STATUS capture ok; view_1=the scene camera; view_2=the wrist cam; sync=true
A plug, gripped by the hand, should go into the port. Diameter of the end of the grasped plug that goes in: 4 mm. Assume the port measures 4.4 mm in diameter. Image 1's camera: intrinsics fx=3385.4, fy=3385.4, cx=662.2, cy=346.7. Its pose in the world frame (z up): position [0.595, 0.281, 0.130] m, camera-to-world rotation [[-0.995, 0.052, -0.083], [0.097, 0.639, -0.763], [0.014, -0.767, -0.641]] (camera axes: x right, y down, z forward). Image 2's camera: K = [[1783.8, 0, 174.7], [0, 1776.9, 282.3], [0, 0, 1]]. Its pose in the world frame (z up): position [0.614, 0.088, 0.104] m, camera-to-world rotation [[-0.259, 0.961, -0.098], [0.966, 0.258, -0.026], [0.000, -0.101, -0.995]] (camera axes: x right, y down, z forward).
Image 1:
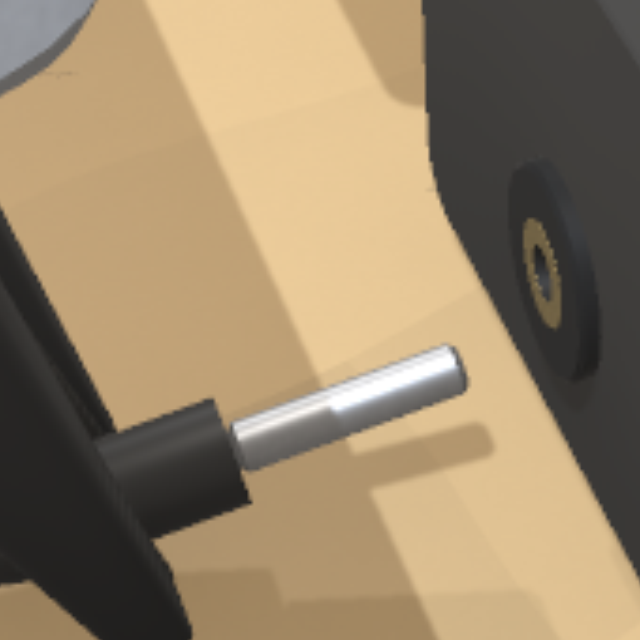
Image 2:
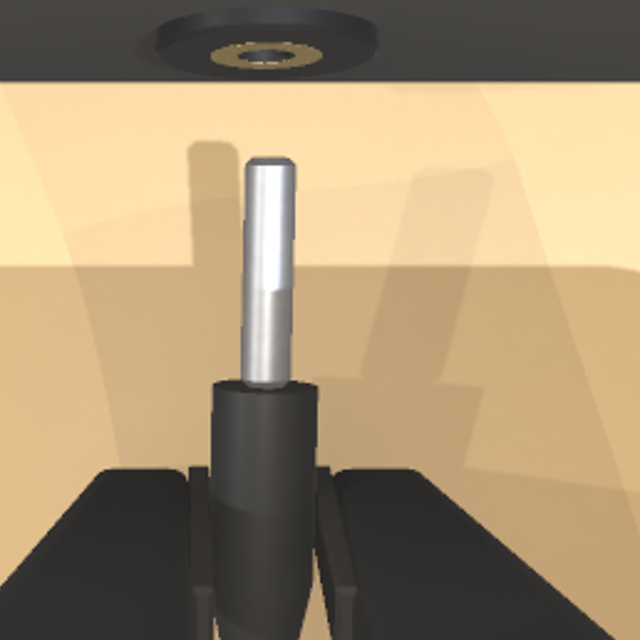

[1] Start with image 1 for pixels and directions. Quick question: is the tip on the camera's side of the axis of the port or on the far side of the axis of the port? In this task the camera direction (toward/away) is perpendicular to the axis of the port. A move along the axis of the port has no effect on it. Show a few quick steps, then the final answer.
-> Image 1: tip at (462, 365), port at (542, 273)
Image 2: tip at (270, 157), port at (266, 55)
Let g be the gap along the axis, d the offset away from image 1's camera, and s the offset downward in image 1
s ≈ 5.4 mm
In image 1 it looks 7.3 mm out along the axis: 0.97 g + 0.25 d = 7.3
In image 2 it looks 0.3 mm across the axis (right is positive): -0.79 d + 0.61 s = 0.3
Solving: g = 6.5 mm, d = 3.8 mm
Answer: far side
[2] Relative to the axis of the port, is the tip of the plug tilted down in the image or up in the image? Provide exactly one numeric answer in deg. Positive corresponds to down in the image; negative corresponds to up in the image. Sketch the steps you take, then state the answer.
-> Tip at (462, 365)
20 mm back along its center line: (206, 459)
If it were straight, that would be at (199, 425)
The difference has a component of 35.3 px down in the image
At about 13.74 px/mm, that's 35.3 / 13.74 = 2.6 mm
Its tail end leans asin(2.6 / 20) = 7° that way, so its tip points up in the image
Answer: -7
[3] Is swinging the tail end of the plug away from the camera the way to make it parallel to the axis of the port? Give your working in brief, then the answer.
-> If it were straight, the plug would be seen about 77° from end-on
It's seen about 85° from end-on
Its tail end leans 85 - 77 = 8° away from the camera, so its tip points towards the camera
Answer: no
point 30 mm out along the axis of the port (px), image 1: (143, 361)
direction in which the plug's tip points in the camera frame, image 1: [0.93, -0.34, 0.14]
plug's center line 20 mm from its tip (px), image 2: (264, 411)
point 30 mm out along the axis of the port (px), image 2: (268, 459)
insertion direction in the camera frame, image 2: [0.00, -0.99, 0.10]
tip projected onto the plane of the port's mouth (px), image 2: (270, 74)
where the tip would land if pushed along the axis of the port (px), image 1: (546, 346)
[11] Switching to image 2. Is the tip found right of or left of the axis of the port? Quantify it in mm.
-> 0.3 mm right
